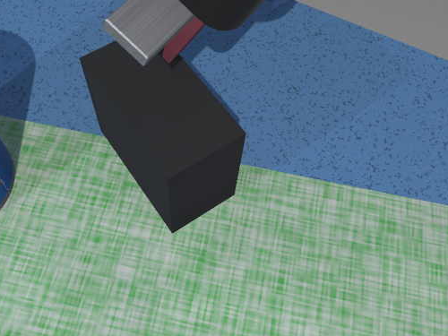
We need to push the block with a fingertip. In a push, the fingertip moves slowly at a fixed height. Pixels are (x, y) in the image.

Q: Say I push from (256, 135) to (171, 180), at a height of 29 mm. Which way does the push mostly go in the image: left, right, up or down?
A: left

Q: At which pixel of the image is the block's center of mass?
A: (162, 131)

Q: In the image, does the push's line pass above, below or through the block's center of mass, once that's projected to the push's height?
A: Below it

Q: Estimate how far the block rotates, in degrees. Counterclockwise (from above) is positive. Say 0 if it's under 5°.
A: -39
